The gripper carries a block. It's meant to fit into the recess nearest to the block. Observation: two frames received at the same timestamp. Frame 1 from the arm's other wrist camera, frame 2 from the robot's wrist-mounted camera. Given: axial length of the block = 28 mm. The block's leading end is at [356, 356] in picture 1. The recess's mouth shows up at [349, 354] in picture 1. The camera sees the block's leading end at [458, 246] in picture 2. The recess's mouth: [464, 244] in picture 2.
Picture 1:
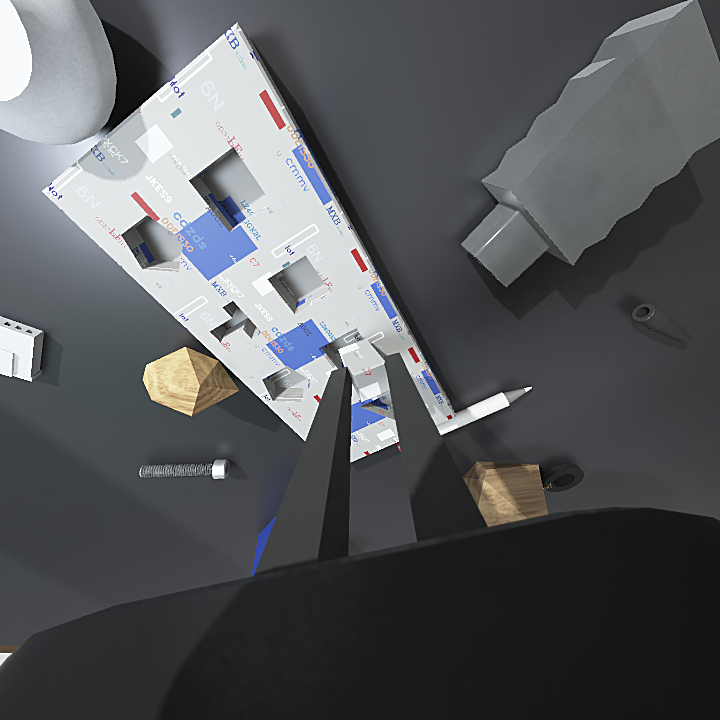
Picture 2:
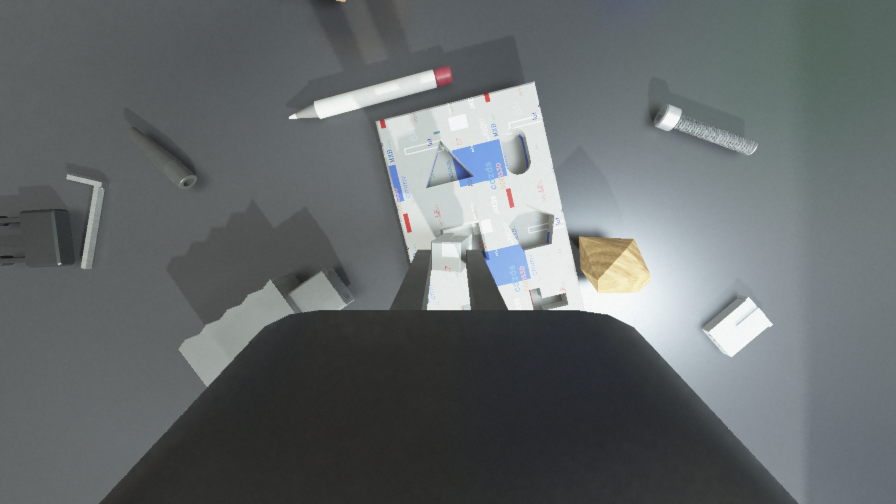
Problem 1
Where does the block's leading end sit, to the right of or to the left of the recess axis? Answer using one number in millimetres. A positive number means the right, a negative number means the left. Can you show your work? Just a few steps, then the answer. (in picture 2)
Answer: Tip at [458, 246], recess at [464, 244]
Gap along the axis ≈ 4.6 mm
Pushed straight in, it lands at [458, 246]
Its miss has a component of 6.3 px to the left
Scale that way ≈ 1.86 px/mm
Offset = 6.3 / 1.86 = 3.4 mm
Final answer: -3.4
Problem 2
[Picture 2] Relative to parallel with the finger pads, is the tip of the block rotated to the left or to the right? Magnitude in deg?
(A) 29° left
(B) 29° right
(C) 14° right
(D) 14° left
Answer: C
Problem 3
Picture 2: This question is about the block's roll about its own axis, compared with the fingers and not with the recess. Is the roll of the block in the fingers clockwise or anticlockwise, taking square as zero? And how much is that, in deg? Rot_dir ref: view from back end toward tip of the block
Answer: Clockwise, 1°
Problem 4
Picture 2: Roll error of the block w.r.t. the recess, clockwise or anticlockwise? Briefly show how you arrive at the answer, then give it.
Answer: Across its tip, its midline runs from [458, 258] to [458, 234]
Matched to the recess, that would run from [461, 257] to [455, 234]
So it's rolled about 15° clockwise
Final answer: Clockwise
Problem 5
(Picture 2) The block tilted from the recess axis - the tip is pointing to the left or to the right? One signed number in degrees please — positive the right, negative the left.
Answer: +13
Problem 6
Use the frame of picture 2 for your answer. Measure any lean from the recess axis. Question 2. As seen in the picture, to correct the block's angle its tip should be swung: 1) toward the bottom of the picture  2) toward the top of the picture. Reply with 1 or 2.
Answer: 1
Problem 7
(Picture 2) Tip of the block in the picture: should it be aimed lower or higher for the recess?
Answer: lower
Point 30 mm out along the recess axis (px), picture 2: [466, 247]
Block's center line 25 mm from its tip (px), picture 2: [447, 256]
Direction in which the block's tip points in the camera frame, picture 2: [0.24, -0.20, 0.95]
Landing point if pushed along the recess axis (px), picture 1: [355, 350]
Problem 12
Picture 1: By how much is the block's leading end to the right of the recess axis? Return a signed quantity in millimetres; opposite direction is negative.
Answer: +3.2
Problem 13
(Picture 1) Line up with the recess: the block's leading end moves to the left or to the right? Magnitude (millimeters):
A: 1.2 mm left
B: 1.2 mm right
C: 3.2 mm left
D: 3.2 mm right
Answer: C
